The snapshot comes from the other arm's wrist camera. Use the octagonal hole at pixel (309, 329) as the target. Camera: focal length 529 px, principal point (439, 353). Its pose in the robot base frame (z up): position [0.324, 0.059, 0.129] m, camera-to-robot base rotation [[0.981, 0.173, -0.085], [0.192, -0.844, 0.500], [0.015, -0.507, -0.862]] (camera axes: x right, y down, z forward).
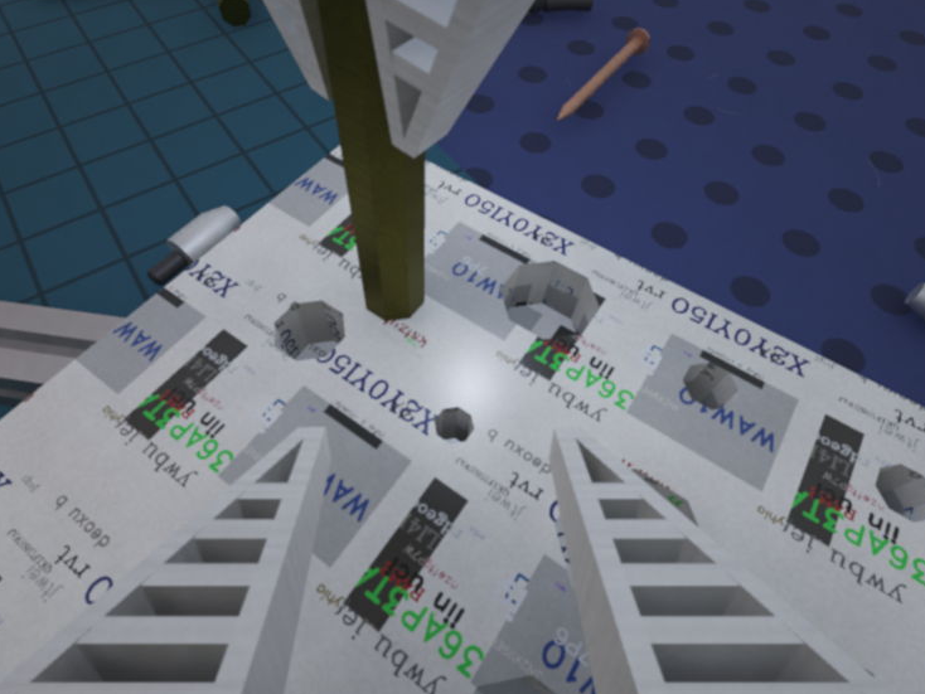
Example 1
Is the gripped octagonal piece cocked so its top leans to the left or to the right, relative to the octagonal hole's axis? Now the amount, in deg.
Right, 1 degree
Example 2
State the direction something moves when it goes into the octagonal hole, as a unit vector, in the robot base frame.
[0.00, 0.00, -1.00]
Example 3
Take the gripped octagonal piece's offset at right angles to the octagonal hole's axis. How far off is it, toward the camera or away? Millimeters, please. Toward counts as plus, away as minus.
-4 mm
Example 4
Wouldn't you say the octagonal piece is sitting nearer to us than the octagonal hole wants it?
No
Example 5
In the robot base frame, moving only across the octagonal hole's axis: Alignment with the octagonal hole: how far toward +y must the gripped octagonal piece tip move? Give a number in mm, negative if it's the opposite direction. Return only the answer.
-12
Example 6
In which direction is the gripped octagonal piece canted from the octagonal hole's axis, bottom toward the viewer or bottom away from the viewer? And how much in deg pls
Away, 1 degree
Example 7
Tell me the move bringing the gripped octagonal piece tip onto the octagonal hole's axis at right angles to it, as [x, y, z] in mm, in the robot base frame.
[-15.3, -11.5, 0.0]
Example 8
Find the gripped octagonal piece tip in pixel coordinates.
(393, 296)
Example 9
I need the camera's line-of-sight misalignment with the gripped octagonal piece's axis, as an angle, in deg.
36 degrees
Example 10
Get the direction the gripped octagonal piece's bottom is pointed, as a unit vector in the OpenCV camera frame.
[-0.03, 0.50, 0.87]
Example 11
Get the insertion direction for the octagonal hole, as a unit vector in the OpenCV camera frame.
[-0.02, 0.51, 0.86]
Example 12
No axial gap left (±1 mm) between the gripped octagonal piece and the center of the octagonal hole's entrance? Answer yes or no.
Yes
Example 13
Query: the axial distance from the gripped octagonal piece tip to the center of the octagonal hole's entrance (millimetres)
1 mm
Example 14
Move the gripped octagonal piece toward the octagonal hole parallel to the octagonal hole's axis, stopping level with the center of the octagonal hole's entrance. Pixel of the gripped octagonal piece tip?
(394, 297)
